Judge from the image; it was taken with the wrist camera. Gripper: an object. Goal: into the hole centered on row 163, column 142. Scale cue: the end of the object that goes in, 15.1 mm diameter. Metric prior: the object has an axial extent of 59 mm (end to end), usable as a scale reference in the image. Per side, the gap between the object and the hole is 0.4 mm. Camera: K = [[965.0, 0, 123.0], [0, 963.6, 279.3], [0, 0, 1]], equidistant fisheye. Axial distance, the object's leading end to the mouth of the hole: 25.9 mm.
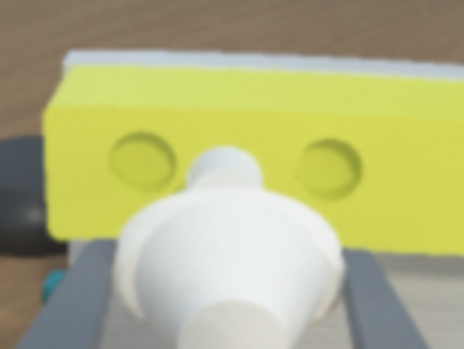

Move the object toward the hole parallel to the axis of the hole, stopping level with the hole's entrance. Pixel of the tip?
(225, 137)
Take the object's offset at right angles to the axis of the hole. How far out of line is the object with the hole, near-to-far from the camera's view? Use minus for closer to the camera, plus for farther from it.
-9.1 mm
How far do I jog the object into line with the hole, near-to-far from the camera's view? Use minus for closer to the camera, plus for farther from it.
+9.1 mm
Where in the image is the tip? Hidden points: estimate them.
(224, 180)
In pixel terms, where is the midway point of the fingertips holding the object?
(229, 253)
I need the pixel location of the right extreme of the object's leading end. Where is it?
(259, 184)
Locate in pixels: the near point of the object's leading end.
(229, 147)
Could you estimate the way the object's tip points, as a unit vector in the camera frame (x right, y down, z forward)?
[0.07, -0.51, 0.86]
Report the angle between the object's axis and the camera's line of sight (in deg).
25°
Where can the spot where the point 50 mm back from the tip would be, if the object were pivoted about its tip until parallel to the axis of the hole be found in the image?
(221, 301)
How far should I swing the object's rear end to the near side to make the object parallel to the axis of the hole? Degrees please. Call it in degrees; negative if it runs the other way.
2
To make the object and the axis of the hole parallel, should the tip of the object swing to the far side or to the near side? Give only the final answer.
far side
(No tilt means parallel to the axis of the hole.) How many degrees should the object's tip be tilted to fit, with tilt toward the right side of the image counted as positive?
2°
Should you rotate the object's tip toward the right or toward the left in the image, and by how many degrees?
Toward the right, 2°
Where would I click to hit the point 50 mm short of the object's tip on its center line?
(231, 313)
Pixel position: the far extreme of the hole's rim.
(138, 195)
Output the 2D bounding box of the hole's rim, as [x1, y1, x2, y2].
[108, 131, 176, 195]
